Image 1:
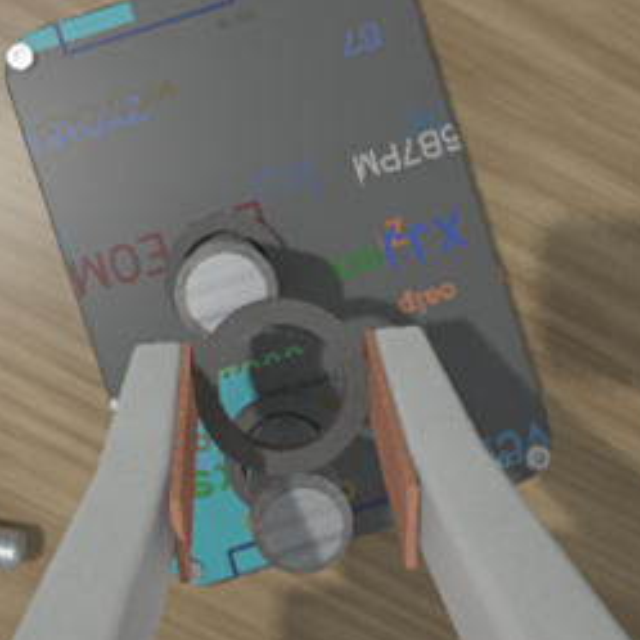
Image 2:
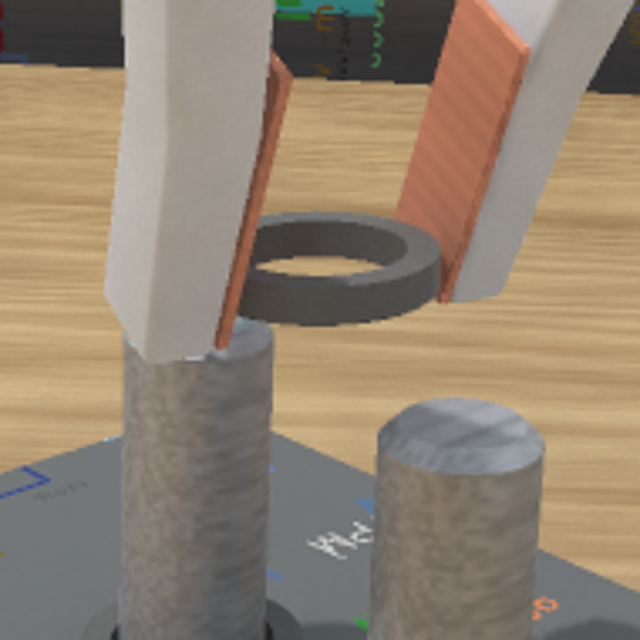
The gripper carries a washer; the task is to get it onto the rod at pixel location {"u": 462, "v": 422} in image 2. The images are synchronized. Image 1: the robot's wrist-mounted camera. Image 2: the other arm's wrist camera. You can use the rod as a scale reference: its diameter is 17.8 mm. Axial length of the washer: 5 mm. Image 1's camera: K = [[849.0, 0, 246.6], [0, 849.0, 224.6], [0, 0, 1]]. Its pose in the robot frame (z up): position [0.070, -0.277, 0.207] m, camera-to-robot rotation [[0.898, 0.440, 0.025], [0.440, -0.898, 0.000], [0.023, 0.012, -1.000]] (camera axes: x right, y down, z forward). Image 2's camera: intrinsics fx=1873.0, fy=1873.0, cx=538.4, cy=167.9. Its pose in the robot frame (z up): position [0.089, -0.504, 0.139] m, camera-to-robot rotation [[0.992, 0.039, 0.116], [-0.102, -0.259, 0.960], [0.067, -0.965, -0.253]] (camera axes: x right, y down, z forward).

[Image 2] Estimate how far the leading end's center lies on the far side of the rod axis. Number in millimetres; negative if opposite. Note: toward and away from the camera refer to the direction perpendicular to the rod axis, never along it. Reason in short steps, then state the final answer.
Image 2: leading end at [319, 285], rod at [462, 422]
Image 1: leading end at [281, 382], rod at [302, 528]
Let g be the gap along the axis, d the offset away from image 2's camera, and s the offset to the right in image 2
s ≈ -16.4 mm
In image 2 it looks 14.7 mm out along the axis: 0.92 g + 0.38 d + 0.02 s = 14.7
In image 1 it looks -22.5 mm out along the axis: 0.36 g - 0.69 d + 0.62 s = -22.5
Solving: g = 7.4 mm, d = 21.7 mm
Final answer: 21.7

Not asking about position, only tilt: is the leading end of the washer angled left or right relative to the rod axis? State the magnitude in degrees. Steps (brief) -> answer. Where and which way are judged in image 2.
Leading end at [319, 285]
10 mm back along its center line: [320, 201]
If it were straight, that would be at [322, 201]
The difference has a component of 2.5 px left
At about 8.85 px/mm, that's 2.5 / 8.85 = 0.3 mm
Its rear end leans asin(0.3 / 10) = 2° that way, so its leading end points right
Final answer: right, 2 deg

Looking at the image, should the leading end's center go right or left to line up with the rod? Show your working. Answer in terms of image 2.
Leading end at [319, 285], rod at [462, 422]
Gap along the axis ≈ 7.4 mm
Pushed straight on, it lands at [317, 345]
Its miss has a component of 148.7 px left
Scale that way ≈ 9.04 px/mm
Offset = 148.7 / 9.04 = 16.4 mm
Final answer: right
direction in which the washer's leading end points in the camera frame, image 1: [0.01, -0.01, 1.00]
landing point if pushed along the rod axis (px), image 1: [278, 373]
